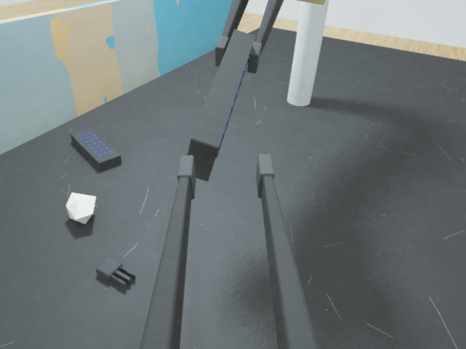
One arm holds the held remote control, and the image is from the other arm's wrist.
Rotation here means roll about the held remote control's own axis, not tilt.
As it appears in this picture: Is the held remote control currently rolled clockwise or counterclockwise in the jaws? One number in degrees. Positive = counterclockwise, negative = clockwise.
-10
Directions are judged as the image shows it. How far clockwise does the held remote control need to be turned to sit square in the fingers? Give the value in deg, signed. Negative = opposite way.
-10
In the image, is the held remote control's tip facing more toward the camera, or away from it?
toward
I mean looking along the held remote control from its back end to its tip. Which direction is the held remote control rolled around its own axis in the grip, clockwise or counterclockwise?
counterclockwise
